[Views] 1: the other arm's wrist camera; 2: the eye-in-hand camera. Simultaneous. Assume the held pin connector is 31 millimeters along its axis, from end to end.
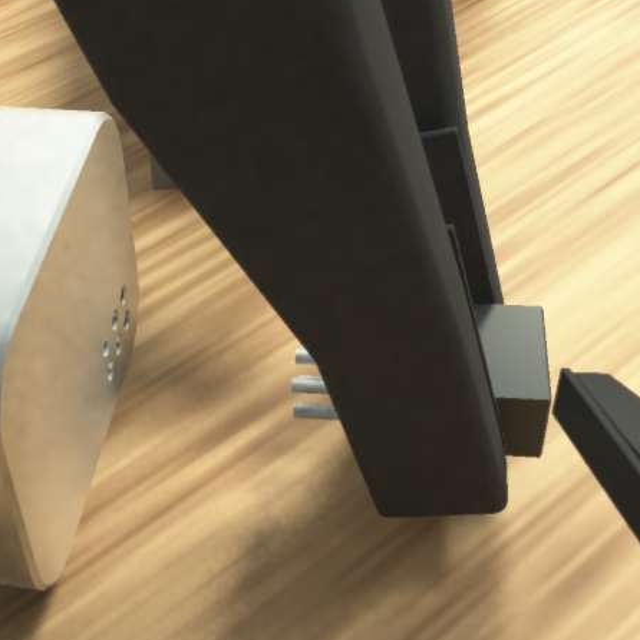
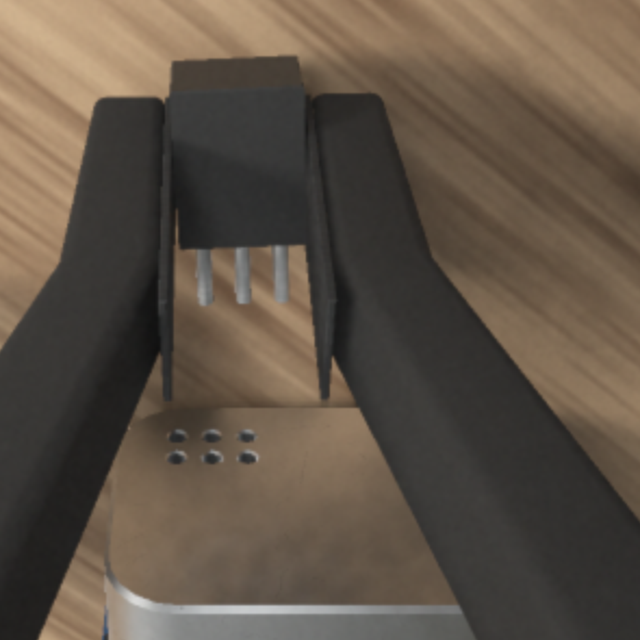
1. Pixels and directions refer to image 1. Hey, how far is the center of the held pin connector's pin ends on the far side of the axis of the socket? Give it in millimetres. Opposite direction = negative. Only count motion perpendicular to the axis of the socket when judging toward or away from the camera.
-3.8

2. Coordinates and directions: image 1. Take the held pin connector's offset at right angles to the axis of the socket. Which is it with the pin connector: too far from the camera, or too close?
Too close to the camera, 3.8 mm.
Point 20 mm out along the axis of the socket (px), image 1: (256, 345)
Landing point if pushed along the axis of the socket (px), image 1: (108, 350)
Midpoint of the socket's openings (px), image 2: (211, 446)
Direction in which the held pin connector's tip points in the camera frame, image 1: [-0.98, -0.04, 0.21]
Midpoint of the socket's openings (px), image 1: (117, 332)
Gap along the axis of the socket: 26.1 mm
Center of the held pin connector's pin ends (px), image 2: (243, 290)
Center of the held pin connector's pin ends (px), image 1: (296, 369)

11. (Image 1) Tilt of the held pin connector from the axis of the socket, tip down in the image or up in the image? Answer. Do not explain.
Down

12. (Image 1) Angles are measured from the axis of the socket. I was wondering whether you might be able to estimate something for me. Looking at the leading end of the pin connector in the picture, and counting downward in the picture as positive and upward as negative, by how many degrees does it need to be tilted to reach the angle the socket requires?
-3°
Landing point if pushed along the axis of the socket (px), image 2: (243, 450)
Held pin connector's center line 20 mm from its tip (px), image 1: (450, 376)
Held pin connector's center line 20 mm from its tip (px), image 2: (238, 156)
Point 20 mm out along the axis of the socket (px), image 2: (210, 326)
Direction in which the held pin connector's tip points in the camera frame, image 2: [0.06, 0.90, 0.44]

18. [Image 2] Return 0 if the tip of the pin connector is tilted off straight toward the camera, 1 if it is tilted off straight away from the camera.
1

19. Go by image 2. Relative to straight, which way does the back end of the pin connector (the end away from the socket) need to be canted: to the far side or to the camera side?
Far side

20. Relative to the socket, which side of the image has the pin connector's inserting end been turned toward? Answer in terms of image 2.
Right
